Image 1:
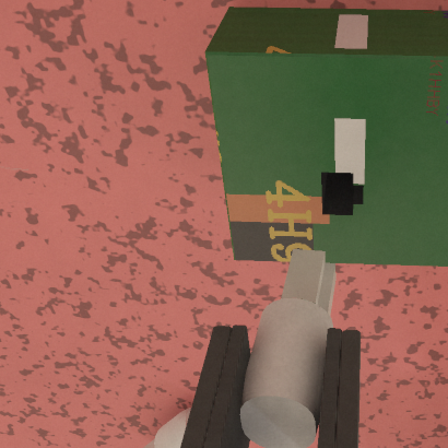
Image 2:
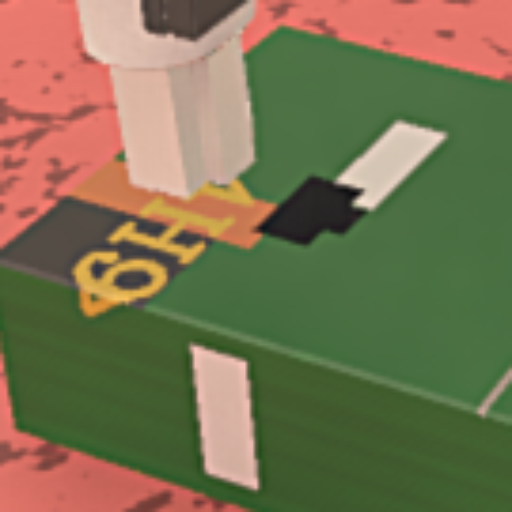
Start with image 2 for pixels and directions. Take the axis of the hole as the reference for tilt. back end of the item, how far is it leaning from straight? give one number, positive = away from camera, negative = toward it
+2°
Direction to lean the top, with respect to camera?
Toward the camera.
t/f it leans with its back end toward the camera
false
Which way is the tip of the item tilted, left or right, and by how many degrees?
Right, 3 degrees
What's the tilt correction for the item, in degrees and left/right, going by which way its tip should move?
3° left
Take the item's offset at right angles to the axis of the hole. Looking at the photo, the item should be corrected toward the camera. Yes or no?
No
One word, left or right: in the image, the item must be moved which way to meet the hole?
right
